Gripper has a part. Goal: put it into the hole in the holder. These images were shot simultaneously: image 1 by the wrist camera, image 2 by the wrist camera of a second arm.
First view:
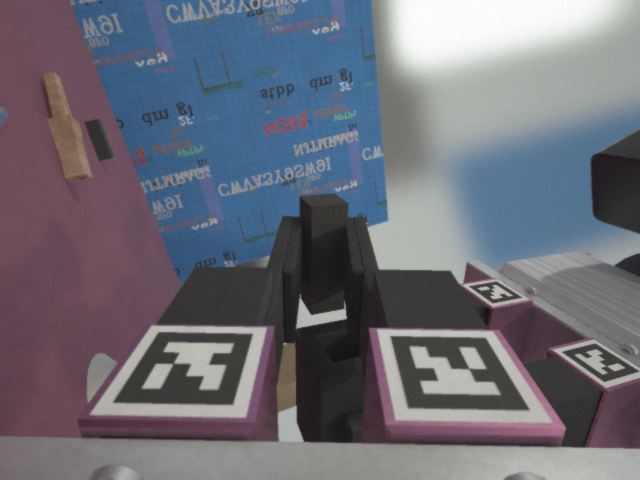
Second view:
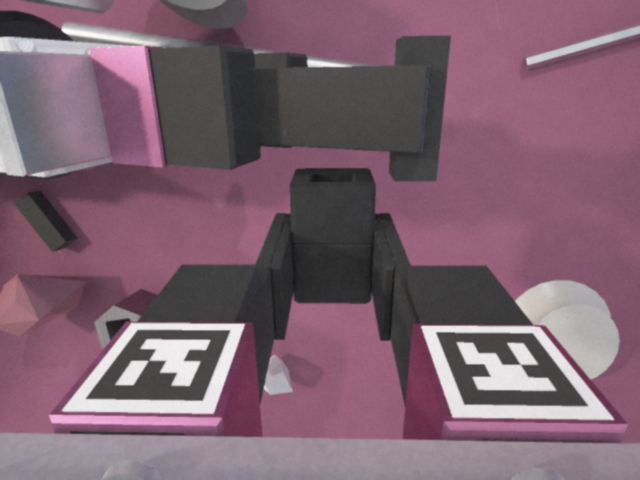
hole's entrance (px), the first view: (344, 343)
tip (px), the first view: (321, 303)
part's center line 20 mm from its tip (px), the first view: (322, 238)
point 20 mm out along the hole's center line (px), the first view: (347, 269)
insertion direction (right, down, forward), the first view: [-0.01, 0.93, 0.37]
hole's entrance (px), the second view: (332, 176)
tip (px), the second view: (411, 176)
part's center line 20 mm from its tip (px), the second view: (418, 90)
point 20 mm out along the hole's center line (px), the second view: (332, 91)
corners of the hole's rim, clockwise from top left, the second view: (312, 172), (352, 171), (354, 181), (310, 181)
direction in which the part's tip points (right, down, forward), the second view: [0.01, 0.93, 0.38]
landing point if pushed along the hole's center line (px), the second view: (411, 177)
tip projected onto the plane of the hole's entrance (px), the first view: (321, 303)
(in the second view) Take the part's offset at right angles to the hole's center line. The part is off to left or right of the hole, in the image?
Right
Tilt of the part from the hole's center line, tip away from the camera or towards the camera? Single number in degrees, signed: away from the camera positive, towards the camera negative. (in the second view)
0
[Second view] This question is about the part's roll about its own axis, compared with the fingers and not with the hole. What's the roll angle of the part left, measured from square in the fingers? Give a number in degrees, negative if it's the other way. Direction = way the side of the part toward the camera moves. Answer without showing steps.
-21
